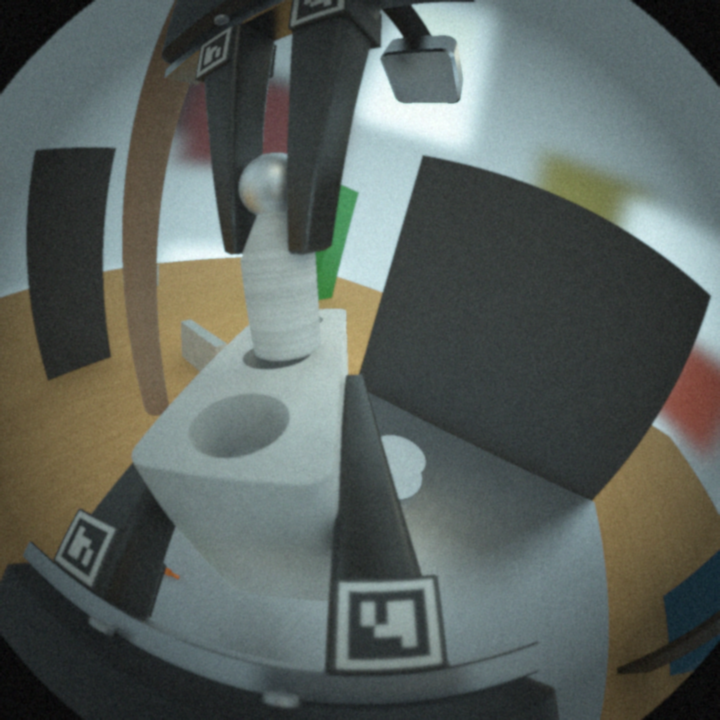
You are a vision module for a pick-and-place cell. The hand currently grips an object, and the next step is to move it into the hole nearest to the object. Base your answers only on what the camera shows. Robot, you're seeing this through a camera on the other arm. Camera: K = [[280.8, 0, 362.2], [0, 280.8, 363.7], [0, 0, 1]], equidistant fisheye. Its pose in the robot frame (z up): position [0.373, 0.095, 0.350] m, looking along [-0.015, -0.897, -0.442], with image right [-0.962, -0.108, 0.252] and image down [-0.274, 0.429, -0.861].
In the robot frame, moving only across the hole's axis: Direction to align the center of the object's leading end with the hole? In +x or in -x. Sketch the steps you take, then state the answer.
Move right ≈ -3.9 mm, along [-0.88, -0.41, 0.23]
Move away from the camera ≈ -3.1 mm, along [0.39, -0.91, -0.10]
x: -3.9 × -0.88 + -3.1 × 0.39 = 2.2 mm
So: +x
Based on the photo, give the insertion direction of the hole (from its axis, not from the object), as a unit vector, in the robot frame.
[-0.26, 0.00, -0.97]
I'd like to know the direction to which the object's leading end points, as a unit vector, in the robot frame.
[-0.27, -0.03, -0.96]
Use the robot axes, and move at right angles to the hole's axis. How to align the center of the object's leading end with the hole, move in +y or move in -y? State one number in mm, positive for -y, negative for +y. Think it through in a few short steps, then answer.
Move right ≈ -3.9 mm, along [-0.88, -0.41, 0.23]
Move away from the camera ≈ -3.1 mm, along [0.39, -0.91, -0.10]
y: -3.9 × -0.41 + -3.1 × -0.91 = 4.4 mm
So: -4.4
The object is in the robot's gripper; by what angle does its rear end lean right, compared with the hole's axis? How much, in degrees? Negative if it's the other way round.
-1
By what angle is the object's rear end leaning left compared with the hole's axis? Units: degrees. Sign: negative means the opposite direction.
1
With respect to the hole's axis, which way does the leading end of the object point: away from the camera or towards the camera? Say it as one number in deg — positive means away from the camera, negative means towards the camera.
1
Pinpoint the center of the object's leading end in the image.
(287, 346)
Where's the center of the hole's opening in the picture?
(276, 353)
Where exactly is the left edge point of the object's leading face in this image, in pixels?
(256, 351)
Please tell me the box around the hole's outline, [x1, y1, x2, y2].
[242, 340, 311, 369]
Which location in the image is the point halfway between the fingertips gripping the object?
(275, 251)
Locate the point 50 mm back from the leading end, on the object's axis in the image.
(273, 191)
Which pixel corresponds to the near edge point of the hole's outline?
(278, 368)
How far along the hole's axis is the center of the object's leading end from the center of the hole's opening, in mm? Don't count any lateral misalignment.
0.7 mm
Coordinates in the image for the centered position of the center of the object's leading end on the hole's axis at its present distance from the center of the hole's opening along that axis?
(276, 351)
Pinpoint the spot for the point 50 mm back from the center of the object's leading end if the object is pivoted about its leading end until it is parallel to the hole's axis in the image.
(277, 192)
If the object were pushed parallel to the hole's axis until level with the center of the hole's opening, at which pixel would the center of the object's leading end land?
(287, 348)
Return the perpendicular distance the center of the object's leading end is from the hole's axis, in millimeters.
4.9 mm
